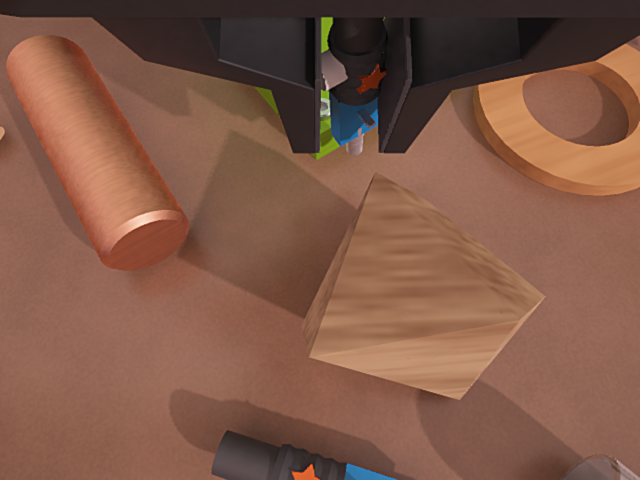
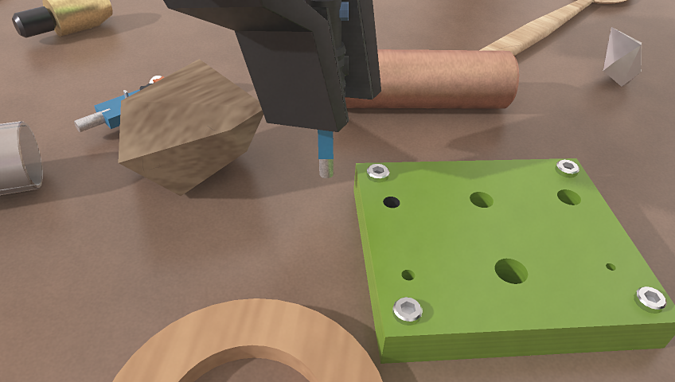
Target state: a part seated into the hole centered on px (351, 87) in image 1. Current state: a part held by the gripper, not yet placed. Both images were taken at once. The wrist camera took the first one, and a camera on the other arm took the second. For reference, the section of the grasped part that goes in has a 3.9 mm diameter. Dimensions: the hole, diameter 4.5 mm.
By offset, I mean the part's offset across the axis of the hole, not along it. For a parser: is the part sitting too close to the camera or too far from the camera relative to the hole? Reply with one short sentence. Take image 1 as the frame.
It is too close to the camera.

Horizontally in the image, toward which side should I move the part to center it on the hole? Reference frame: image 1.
The left.

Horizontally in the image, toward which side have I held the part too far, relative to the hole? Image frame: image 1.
The right.

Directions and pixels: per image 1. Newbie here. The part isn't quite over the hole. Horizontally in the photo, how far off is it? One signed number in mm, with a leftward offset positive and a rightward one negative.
-2.7 mm

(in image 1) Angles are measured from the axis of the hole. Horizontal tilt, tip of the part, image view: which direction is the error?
Right

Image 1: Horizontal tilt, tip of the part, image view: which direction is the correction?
Left

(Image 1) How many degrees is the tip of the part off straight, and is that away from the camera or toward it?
5.8°, away from the camera

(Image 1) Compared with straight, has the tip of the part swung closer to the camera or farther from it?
farther

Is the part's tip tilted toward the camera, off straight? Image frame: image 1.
No.
